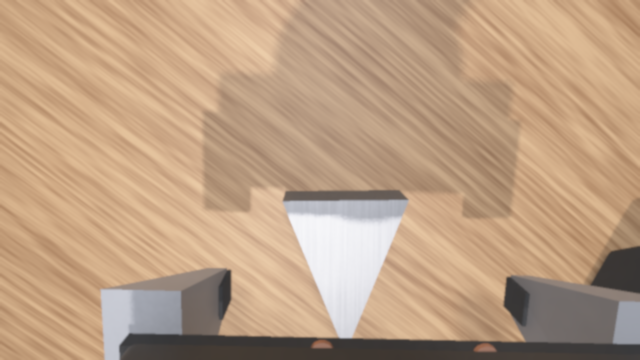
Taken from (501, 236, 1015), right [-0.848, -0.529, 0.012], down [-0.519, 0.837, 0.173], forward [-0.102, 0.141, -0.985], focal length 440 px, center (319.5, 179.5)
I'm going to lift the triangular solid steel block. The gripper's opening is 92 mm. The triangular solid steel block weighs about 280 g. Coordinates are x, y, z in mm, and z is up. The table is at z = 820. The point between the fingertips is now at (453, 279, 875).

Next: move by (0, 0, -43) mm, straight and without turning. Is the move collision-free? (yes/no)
yes
